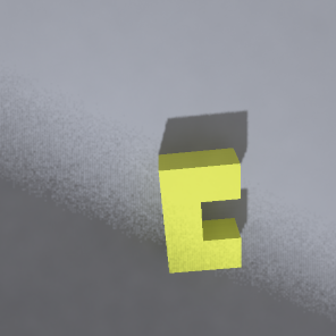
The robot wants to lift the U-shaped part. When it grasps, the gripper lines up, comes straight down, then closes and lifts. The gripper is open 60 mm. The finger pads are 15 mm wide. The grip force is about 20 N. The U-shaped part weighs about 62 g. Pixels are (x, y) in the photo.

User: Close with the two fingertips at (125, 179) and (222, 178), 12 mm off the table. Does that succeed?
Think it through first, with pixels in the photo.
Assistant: Way in: a finger hits the U-shaped part at (239, 194).
Answer: No
